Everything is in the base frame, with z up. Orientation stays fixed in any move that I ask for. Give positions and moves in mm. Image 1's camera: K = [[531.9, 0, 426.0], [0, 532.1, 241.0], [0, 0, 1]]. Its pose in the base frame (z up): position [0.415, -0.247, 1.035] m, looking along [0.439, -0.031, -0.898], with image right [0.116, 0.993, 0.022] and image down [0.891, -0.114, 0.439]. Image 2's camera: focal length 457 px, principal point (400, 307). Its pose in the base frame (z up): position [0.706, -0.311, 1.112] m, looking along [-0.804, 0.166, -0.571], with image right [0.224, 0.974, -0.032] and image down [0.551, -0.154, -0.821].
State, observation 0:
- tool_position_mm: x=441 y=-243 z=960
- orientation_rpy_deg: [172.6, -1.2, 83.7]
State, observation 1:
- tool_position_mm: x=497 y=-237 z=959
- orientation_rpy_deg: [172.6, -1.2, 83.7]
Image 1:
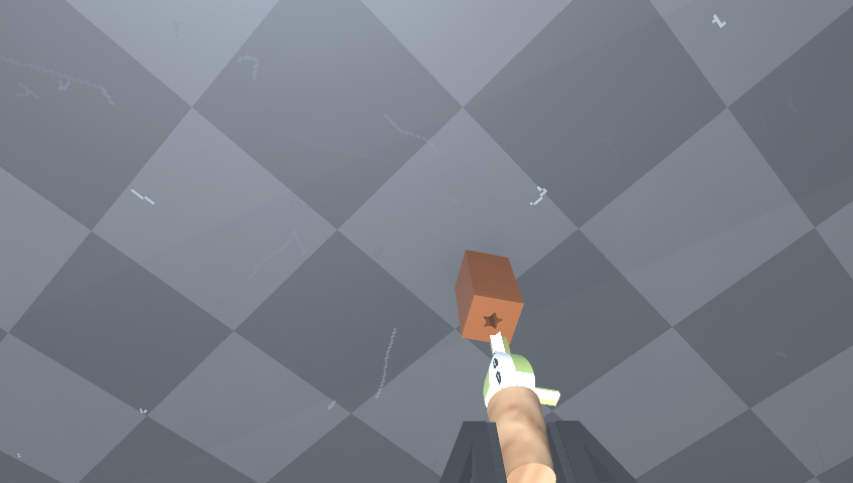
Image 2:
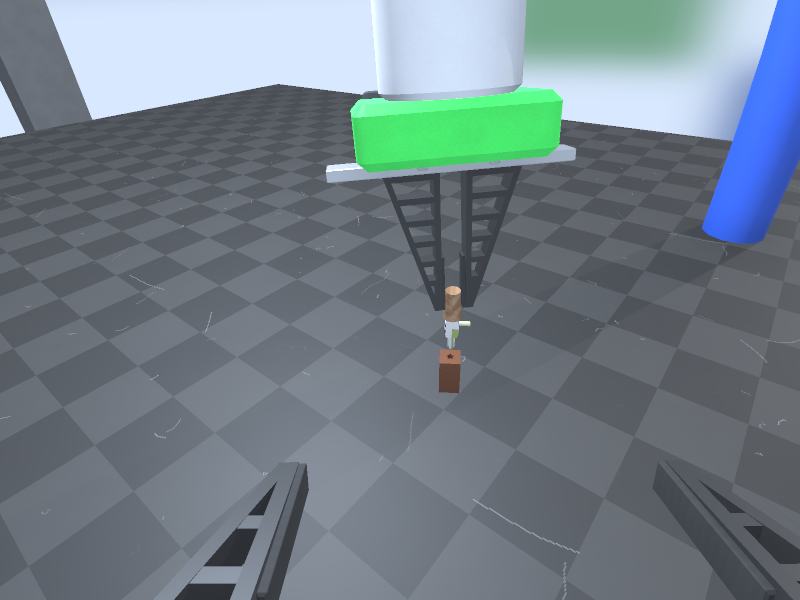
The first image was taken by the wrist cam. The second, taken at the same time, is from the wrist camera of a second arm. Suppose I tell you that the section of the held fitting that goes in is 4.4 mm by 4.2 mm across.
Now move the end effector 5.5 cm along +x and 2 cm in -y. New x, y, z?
x=552 y=-257 z=959
